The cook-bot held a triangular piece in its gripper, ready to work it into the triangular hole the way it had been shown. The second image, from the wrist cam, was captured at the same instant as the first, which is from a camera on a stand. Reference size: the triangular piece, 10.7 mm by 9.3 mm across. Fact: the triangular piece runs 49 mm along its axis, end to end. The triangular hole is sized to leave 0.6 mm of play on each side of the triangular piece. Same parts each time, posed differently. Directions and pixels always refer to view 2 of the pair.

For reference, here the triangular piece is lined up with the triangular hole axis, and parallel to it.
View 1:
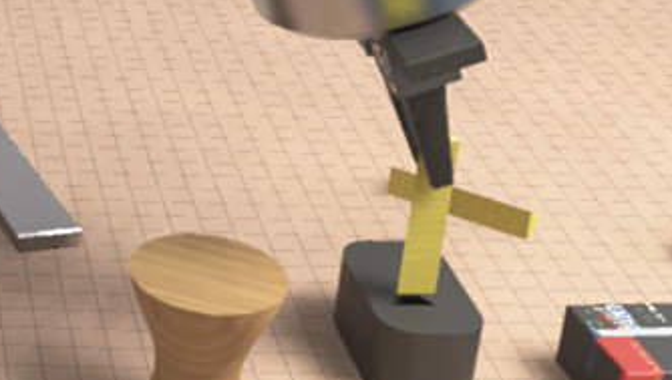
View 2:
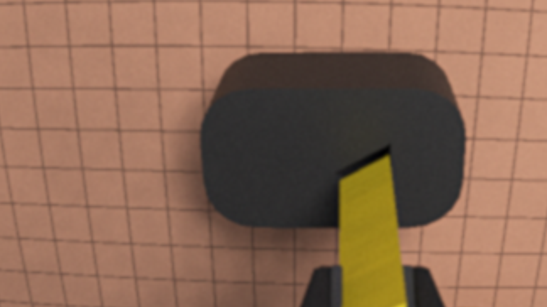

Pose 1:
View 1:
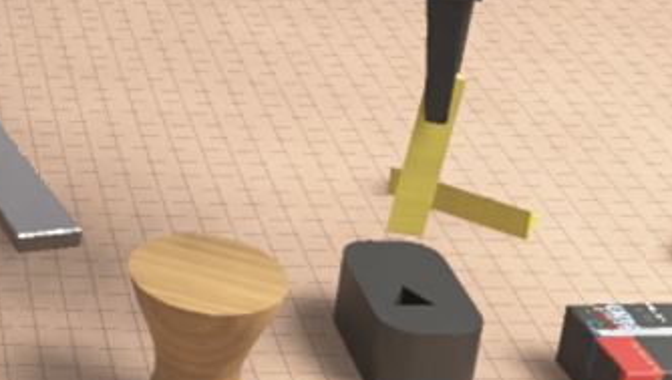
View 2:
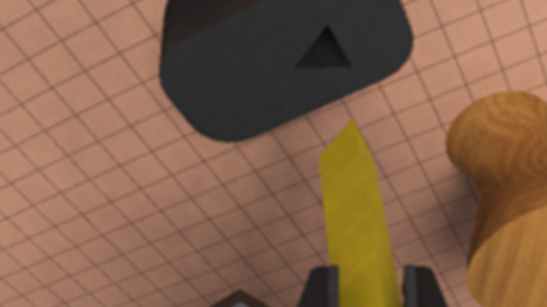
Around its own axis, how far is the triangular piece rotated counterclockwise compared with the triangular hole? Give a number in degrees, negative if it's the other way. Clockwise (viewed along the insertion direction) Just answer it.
-3

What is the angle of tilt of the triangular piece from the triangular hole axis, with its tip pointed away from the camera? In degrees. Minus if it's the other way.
6

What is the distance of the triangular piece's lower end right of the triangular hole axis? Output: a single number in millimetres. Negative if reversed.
1.0
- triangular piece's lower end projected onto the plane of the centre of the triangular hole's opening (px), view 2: (334, 73)
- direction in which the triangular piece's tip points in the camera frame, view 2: [-0.09, -0.62, 0.78]

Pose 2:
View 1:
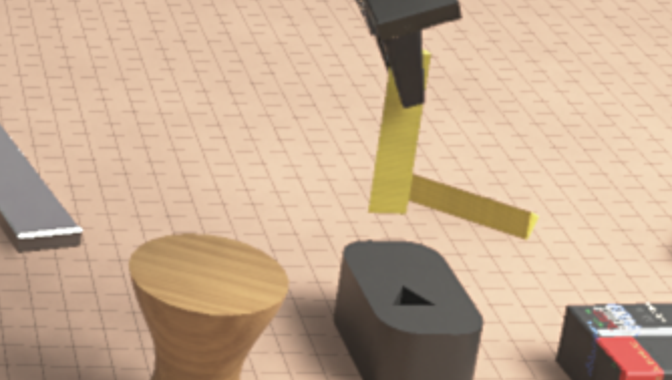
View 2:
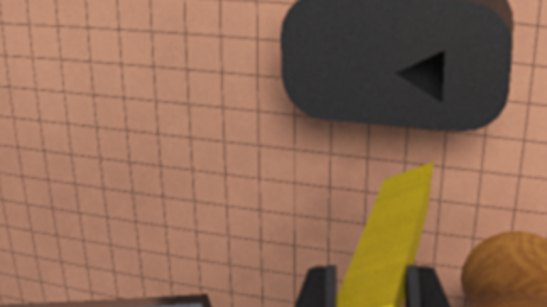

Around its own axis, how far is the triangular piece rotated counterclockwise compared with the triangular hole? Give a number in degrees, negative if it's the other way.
-3

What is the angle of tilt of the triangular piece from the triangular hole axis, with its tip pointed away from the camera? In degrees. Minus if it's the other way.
0

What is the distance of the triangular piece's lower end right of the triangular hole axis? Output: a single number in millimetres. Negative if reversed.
4.7
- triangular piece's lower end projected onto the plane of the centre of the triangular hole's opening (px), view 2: (432, 126)
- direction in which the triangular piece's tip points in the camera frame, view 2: [0.21, -0.41, 0.89]

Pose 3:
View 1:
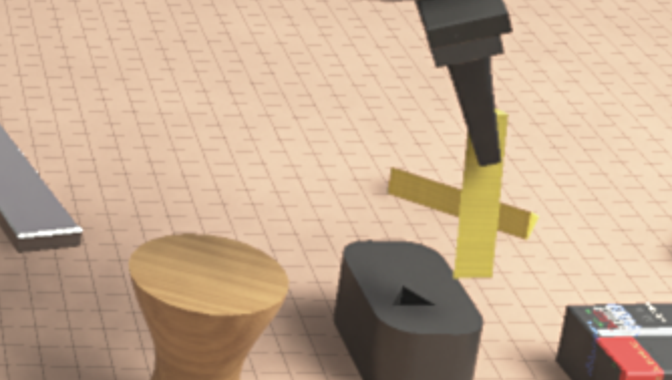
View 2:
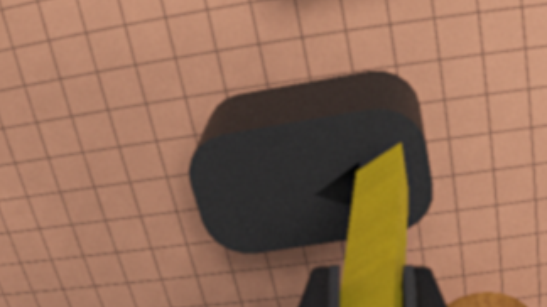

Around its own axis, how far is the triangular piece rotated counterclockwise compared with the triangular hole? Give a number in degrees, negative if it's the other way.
-2

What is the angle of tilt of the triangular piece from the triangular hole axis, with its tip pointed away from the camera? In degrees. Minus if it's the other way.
-3

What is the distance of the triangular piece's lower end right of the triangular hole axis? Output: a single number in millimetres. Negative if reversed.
8.4
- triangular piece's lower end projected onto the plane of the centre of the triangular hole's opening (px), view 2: (386, 136)
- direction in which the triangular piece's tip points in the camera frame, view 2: [0.08, -0.50, 0.86]

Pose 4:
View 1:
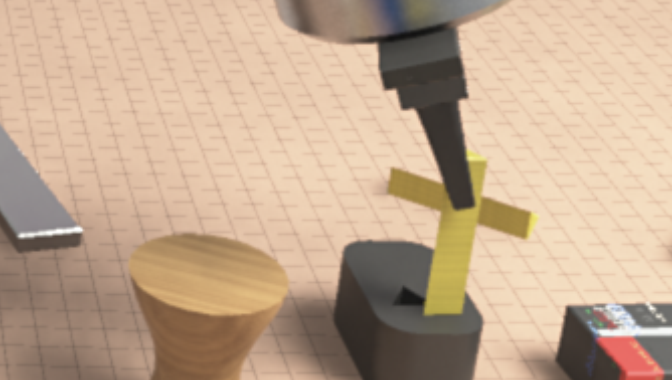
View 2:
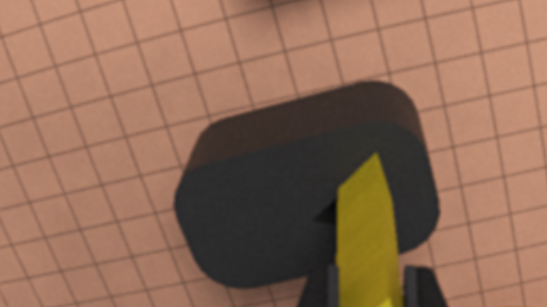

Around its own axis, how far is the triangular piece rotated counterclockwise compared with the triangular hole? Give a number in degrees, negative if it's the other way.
2

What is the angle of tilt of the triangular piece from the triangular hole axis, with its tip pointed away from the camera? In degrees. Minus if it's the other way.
0

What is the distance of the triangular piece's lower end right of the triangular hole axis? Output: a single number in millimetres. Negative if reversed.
4.5
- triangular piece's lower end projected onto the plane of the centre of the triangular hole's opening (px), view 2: (368, 178)
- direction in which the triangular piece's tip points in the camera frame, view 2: [0.00, -0.43, 0.90]
